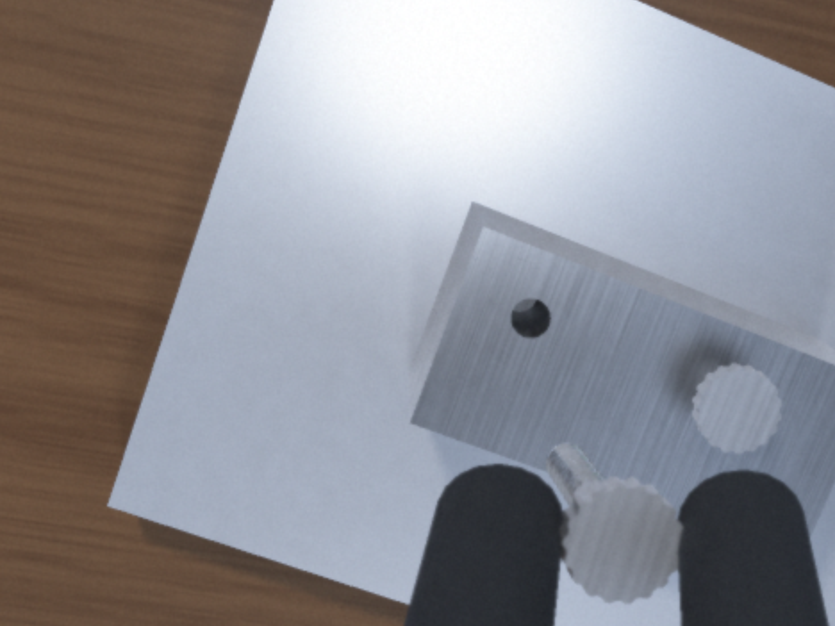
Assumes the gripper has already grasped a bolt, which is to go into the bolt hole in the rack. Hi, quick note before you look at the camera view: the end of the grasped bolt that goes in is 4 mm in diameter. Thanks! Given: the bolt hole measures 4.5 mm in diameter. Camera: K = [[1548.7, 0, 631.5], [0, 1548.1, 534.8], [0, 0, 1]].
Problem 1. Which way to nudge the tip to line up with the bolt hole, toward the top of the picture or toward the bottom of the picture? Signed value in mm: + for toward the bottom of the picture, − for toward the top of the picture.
-8.2
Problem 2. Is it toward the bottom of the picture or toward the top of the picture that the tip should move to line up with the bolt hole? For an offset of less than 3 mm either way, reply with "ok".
up
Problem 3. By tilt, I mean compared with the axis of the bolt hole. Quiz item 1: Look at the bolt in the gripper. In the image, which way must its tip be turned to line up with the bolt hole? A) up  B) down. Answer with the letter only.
A
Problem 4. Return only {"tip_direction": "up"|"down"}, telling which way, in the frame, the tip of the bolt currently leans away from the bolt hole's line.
{"tip_direction": "down"}
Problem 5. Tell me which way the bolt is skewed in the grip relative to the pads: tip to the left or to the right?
left
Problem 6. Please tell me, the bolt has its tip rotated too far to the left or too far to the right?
Too far to the left.
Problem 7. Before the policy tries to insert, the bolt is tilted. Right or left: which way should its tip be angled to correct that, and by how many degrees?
Right, 3 degrees
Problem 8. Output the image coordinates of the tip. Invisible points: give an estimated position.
(565,462)
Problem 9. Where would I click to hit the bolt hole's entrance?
(530,318)
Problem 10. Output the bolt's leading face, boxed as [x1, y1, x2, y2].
[545, 442, 586, 483]
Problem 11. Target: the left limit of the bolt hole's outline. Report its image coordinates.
(510,318)
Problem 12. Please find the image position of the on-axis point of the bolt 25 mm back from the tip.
(615,533)
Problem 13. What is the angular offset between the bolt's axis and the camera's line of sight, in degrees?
16°
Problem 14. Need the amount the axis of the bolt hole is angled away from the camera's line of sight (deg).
11°
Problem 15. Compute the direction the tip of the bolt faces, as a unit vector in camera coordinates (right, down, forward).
[-0.20, -0.27, 0.94]
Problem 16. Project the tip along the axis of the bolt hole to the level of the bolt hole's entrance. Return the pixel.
(537,390)
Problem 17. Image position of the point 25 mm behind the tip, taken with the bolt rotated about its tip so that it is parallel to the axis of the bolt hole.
(597,544)
